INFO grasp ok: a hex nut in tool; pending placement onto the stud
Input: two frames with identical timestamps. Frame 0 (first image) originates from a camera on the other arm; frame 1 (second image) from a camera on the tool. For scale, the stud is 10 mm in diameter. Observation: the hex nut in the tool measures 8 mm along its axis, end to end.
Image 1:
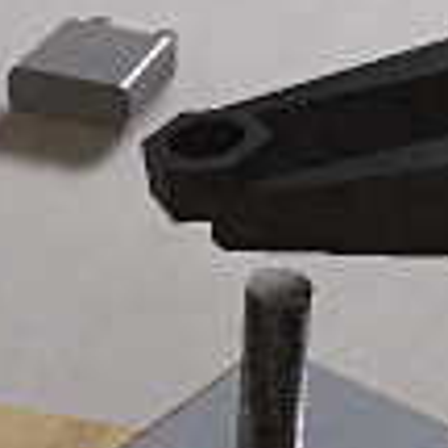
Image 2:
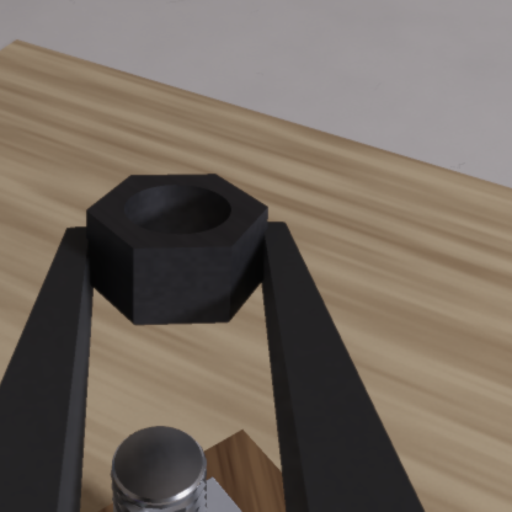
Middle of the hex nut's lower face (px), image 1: (215, 191)
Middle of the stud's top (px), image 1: (279, 284)
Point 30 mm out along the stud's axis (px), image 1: (293, 95)
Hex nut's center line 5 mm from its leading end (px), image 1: (210, 160)
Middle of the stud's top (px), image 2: (158, 461)
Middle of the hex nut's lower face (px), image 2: (176, 282)
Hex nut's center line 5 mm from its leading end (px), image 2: (177, 239)
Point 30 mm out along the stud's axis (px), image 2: (149, 229)
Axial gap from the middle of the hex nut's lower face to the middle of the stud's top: 15 mm
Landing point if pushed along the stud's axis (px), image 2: (179, 388)
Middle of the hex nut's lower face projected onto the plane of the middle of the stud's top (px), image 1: (210, 285)
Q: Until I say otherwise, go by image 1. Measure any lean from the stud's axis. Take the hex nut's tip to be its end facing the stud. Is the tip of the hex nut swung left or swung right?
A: It's swung right.
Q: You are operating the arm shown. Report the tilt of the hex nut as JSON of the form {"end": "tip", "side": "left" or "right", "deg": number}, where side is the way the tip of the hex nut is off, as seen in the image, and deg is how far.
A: {"end": "tip", "side": "right", "deg": 10.7}
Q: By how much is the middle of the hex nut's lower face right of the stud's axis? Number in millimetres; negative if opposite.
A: -10
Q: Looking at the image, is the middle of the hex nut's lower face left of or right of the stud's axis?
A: Left
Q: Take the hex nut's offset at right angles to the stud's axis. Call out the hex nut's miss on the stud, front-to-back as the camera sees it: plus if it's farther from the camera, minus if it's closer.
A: -1 mm
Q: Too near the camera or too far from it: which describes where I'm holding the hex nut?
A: Too near the camera.
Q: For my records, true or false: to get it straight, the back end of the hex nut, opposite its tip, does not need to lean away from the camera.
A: False
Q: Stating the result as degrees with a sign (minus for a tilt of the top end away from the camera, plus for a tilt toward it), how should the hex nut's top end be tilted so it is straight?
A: -2.2°
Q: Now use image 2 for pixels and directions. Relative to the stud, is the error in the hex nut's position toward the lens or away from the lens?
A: Away from the lens
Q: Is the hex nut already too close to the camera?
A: No
